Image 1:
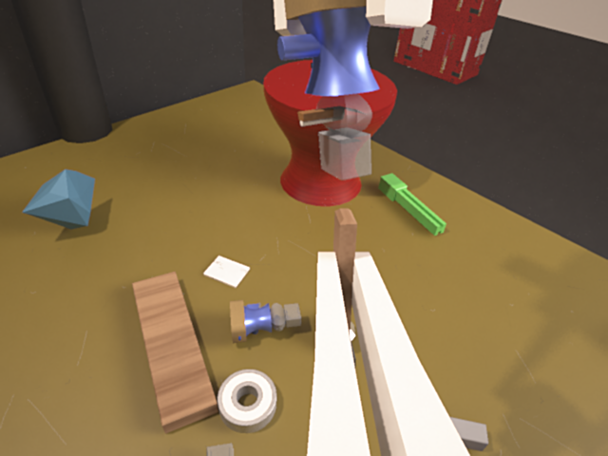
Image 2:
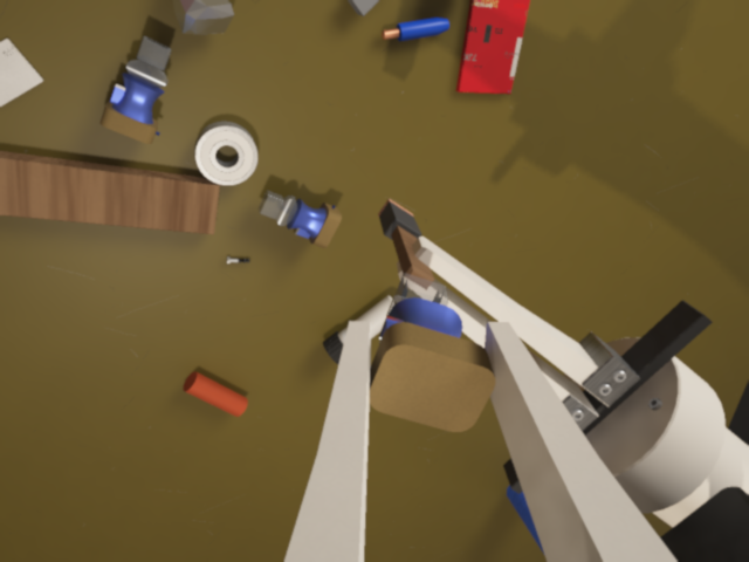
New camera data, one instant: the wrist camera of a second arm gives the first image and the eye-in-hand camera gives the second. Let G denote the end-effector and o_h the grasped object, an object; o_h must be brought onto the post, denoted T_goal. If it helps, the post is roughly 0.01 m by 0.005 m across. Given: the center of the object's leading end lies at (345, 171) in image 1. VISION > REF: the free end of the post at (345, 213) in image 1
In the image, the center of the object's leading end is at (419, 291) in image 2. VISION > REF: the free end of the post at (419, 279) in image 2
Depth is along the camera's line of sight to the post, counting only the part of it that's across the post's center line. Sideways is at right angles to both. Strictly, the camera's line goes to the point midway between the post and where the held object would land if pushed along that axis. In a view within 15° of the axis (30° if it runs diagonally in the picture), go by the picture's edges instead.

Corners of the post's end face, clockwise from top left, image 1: (339, 208), (347, 208), (352, 218), (343, 218)
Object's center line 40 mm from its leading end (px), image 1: (336, 19)
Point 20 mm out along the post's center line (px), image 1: (349, 147)
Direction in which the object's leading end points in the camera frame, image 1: [0.09, 0.92, 0.39]
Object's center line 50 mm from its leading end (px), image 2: (430, 386)
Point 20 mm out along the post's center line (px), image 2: (429, 303)
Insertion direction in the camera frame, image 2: [-0.07, -0.39, 0.92]
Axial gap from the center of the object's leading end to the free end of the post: 12 mm
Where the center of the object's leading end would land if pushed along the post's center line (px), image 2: (414, 276)
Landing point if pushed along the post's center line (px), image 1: (343, 210)

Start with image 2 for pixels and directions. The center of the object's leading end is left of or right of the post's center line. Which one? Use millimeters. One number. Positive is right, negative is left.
-1

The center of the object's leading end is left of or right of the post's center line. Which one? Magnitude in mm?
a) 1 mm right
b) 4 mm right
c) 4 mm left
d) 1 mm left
d

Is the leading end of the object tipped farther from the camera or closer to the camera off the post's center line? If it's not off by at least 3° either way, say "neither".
neither

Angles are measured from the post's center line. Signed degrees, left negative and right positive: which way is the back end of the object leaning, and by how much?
-6.0°

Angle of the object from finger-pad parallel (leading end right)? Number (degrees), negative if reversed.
0.8

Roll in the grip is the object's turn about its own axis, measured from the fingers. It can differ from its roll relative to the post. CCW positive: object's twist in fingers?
-18.4°

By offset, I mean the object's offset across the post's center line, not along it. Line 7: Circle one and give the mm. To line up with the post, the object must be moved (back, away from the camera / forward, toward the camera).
Back, away from the camera, 2 mm

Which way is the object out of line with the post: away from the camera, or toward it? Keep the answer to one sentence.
It is out of line toward the camera.

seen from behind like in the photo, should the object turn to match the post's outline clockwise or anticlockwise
clockwise

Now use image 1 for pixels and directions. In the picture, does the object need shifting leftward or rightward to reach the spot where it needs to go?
It needs shifting rightward.

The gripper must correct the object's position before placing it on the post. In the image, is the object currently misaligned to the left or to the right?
To the left
